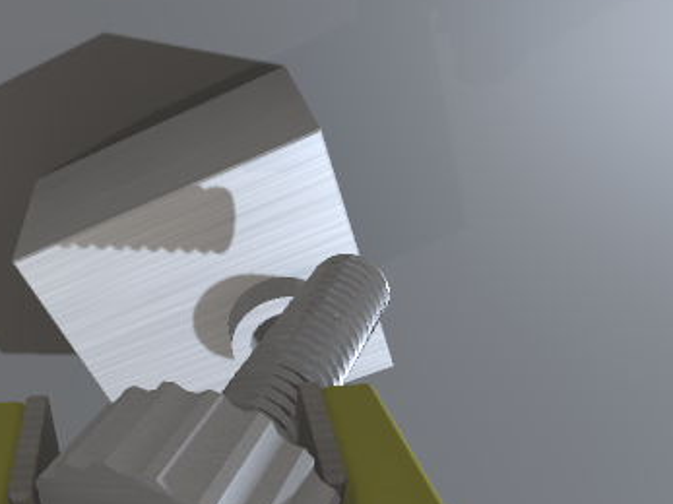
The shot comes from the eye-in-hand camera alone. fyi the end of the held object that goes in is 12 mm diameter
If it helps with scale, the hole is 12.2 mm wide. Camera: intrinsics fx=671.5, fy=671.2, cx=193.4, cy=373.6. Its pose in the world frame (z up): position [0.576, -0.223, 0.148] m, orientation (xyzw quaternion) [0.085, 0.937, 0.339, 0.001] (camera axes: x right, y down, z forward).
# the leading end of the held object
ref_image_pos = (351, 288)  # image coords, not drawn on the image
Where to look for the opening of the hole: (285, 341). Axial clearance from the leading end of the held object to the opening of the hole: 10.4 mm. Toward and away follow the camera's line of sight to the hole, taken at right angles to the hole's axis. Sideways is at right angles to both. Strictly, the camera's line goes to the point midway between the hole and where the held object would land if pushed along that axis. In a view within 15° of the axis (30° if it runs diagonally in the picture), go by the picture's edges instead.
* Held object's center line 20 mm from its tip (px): (300, 364)
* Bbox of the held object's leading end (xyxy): [314, 252, 390, 321]
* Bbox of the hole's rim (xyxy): [250, 313, 319, 368]
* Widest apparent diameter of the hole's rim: 70 px
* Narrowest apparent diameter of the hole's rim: 54 px
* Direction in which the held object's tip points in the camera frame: [0.48, -0.57, 0.67]
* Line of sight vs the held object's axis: 34 degrees
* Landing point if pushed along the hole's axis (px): (335, 252)
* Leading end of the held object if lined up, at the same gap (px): (295, 380)
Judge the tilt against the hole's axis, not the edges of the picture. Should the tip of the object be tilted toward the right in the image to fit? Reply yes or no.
no
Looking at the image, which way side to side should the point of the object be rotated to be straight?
Left
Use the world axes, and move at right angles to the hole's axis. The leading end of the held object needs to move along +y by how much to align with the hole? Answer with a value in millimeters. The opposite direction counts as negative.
16.1
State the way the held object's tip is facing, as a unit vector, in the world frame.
[-0.52, 0.07, -0.85]
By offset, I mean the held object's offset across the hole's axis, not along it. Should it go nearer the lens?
No
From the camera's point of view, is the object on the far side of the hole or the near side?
The near side
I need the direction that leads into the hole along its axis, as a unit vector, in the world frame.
[0.00, 0.00, -1.00]
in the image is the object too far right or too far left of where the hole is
too far right
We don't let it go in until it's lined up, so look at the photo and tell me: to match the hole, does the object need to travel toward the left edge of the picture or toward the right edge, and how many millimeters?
Toward the left edge, 12.5 mm
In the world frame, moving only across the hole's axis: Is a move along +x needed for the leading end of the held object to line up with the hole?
Yes
